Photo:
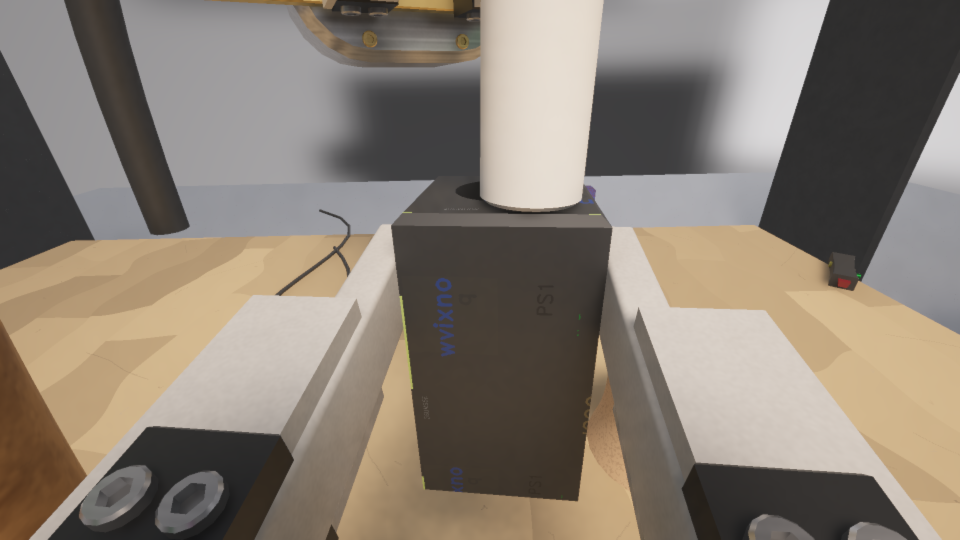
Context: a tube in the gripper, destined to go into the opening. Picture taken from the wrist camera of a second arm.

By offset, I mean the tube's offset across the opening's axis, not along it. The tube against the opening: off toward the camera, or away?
toward the camera
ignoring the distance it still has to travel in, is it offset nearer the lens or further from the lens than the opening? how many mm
nearer the lens, 11.8 mm
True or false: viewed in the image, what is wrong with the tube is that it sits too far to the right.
True
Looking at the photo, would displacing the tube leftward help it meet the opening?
Yes
